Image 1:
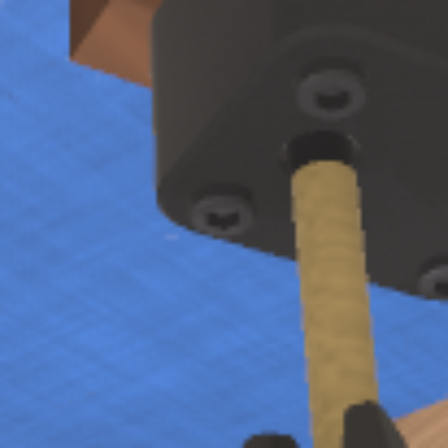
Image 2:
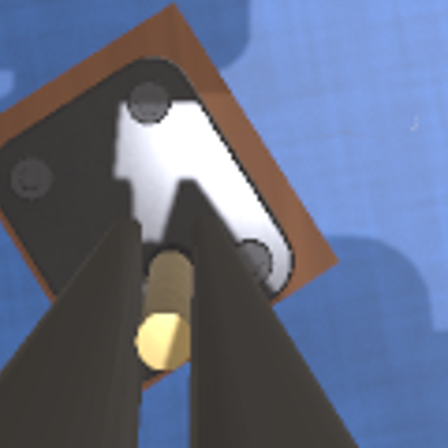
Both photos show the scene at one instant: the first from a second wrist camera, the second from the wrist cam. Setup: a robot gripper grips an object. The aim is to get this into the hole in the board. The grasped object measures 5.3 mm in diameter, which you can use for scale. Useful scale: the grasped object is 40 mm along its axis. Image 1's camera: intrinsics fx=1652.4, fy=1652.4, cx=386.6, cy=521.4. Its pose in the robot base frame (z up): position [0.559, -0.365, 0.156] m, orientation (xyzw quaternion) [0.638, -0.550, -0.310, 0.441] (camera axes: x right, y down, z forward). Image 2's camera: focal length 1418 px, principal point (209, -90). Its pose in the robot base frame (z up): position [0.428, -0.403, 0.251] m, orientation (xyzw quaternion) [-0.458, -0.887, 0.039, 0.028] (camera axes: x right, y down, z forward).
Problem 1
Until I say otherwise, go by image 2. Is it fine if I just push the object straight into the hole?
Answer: Yes. It's lined up and straight, so push it straight in.
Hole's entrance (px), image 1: (320, 157)
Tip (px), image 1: (324, 181)
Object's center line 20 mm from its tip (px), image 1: (343, 397)
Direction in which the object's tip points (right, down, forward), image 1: [-0.09, -0.90, 0.42]
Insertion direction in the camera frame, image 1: [-0.09, -0.90, 0.42]
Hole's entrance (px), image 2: (171, 271)
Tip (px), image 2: (170, 273)
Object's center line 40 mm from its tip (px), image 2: (165, 341)
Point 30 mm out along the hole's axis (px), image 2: (168, 317)
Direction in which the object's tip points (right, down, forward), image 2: [-0.01, 0.09, 1.00]
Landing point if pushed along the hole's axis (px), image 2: (171, 270)
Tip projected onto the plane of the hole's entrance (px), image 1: (322, 158)
